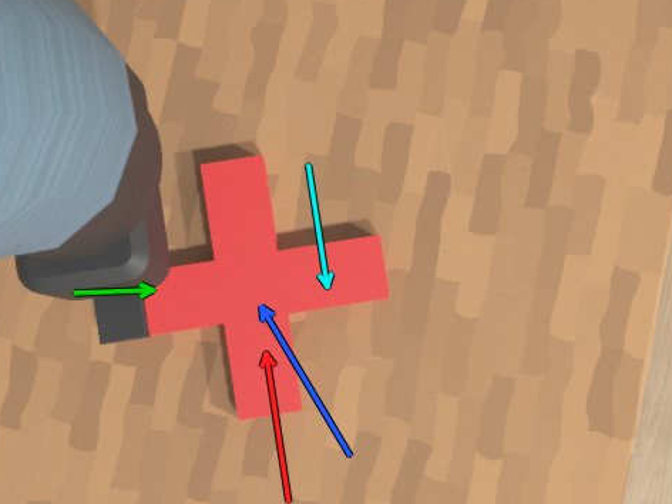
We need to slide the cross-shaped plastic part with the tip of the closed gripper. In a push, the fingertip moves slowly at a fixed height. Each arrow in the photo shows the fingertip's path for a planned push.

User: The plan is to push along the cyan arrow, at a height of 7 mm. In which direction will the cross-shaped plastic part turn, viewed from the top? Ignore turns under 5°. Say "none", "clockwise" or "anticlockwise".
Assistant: clockwise

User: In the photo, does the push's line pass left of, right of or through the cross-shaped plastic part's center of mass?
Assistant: Right of it

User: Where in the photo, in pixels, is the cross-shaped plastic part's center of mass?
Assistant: [251, 287]

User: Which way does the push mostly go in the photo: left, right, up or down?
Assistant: down

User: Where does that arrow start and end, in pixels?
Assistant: From [308, 165] to [327, 286]
